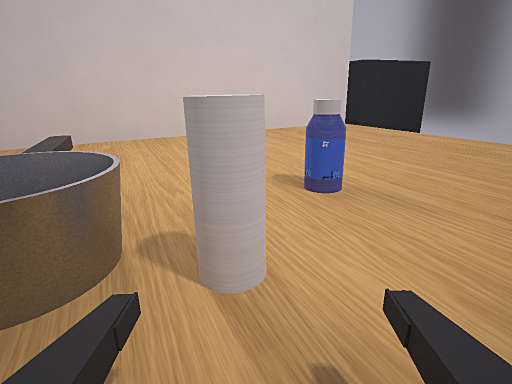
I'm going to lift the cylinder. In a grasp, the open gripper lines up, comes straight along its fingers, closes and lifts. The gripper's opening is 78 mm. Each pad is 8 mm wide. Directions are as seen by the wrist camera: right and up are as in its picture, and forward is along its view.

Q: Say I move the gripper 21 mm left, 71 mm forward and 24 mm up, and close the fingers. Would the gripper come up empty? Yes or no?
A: No

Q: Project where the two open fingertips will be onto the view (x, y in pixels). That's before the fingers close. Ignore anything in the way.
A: (151, 213) and (291, 211)
